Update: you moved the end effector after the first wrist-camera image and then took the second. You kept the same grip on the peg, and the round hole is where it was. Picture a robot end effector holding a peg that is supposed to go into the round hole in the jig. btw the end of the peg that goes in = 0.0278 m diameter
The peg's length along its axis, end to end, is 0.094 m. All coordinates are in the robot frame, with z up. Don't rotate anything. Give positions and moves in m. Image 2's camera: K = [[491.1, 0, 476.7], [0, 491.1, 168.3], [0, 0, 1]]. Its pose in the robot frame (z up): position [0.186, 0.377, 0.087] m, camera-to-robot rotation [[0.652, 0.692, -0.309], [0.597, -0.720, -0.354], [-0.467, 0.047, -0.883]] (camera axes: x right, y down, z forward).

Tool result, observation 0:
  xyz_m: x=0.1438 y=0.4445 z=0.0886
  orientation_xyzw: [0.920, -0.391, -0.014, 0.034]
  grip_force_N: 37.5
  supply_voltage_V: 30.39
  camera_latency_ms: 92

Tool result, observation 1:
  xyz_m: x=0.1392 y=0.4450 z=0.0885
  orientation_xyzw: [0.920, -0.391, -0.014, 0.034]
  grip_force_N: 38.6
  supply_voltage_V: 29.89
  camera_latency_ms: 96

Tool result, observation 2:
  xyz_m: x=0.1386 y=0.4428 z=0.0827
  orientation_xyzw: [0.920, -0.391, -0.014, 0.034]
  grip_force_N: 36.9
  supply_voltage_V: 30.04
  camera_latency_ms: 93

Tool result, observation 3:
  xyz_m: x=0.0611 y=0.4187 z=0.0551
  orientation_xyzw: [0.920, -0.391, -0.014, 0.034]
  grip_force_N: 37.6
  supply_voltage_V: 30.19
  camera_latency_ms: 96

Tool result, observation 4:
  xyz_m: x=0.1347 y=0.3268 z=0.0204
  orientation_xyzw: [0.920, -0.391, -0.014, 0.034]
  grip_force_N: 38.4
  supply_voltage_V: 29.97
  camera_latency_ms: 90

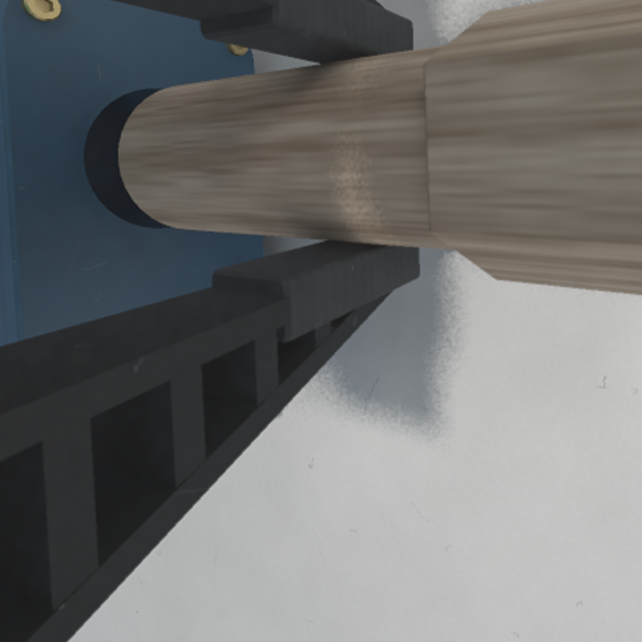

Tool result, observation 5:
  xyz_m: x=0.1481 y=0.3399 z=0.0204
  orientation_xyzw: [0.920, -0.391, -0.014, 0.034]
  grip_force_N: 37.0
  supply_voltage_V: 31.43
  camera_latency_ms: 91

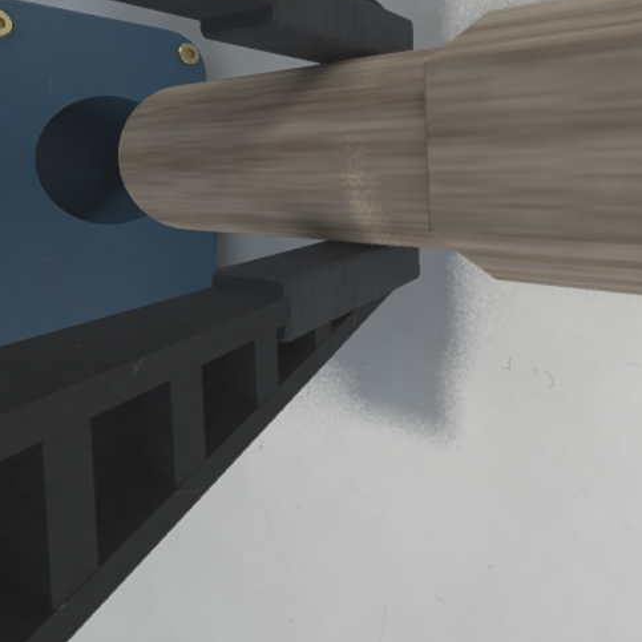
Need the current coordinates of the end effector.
x=0.1481 y=0.3399 z=0.0204

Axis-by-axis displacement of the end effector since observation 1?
x=0.0089 y=-0.1051 z=-0.0681

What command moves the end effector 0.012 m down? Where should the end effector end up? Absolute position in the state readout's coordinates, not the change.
x=0.1481 y=0.3399 z=0.0084

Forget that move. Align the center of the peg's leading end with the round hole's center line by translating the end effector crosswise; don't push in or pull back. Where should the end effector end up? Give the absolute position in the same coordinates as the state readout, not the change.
x=0.1481 y=0.3399 z=0.0206
